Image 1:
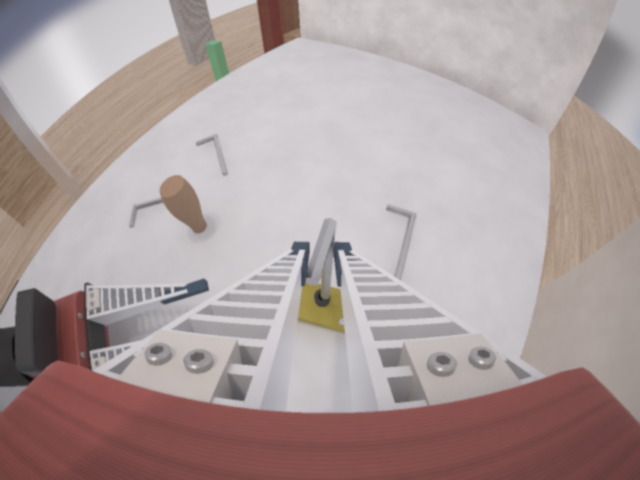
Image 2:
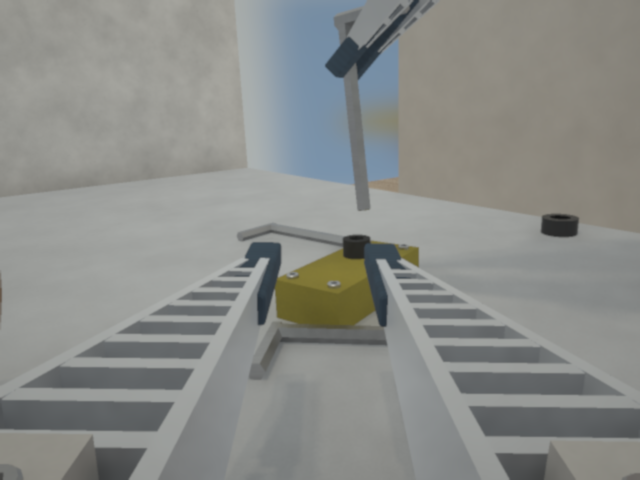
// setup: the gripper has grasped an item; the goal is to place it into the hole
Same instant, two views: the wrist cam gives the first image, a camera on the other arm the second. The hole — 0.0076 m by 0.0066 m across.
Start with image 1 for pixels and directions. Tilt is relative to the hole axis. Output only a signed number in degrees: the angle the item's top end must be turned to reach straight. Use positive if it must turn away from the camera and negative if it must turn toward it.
-5

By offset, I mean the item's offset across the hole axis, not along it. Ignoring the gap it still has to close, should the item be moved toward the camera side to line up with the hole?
No

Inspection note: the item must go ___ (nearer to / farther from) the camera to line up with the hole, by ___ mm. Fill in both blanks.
Farther from, 3.3 mm

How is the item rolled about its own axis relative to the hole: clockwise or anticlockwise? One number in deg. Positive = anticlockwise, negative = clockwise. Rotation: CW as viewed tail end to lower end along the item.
0

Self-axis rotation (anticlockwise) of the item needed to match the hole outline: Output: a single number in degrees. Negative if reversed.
0

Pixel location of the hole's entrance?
(322, 296)

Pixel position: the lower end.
(325, 295)

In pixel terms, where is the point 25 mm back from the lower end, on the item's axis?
(326, 280)

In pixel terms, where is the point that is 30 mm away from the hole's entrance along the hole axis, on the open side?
(321, 283)

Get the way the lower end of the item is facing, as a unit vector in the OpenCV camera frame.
[0.00, 0.56, 0.83]

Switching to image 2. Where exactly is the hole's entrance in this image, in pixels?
(356, 238)

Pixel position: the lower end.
(364, 209)

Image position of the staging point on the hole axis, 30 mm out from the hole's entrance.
(354, 173)

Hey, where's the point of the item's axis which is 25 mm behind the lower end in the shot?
(358, 155)

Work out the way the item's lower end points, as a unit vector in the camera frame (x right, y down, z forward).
[0.12, 0.97, 0.21]

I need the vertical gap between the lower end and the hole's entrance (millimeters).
13.1 mm

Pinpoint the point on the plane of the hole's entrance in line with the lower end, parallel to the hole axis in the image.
(364, 237)

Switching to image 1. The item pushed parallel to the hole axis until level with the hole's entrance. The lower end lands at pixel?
(325, 300)

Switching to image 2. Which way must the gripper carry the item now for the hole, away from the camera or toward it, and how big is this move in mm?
Toward the camera, 1.5 mm.

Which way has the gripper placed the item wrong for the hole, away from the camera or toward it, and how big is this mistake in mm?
Away from the camera, 1.5 mm.
